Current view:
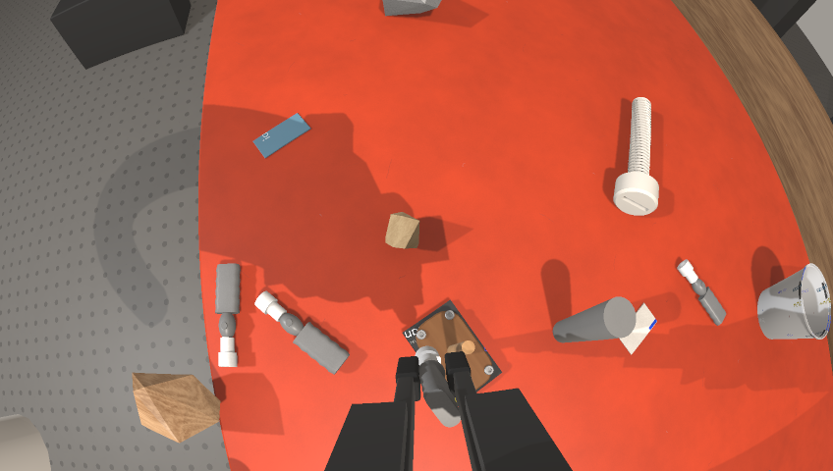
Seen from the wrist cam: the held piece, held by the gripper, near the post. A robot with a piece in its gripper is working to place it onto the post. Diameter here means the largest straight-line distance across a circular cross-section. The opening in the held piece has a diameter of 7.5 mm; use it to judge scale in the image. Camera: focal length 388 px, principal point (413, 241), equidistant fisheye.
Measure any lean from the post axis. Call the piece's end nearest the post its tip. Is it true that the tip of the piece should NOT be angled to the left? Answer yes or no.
no
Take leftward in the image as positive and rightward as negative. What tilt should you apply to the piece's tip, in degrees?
3°
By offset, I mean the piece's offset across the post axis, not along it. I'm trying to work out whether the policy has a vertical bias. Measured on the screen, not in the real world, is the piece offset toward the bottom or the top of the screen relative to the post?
Bottom
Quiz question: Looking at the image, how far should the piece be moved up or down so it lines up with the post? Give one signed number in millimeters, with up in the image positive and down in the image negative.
+5.0 mm
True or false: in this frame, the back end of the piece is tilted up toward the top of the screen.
False
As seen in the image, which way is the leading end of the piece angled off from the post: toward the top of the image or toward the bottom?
top
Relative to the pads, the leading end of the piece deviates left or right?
Left
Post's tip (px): (468, 347)
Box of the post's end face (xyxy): [461, 340, 475, 354]
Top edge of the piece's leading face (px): (427, 345)
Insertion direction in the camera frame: [-0.10, 0.32, 0.94]
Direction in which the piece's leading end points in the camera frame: [-0.05, 0.03, 1.00]
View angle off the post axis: 14°
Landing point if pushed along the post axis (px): (426, 357)
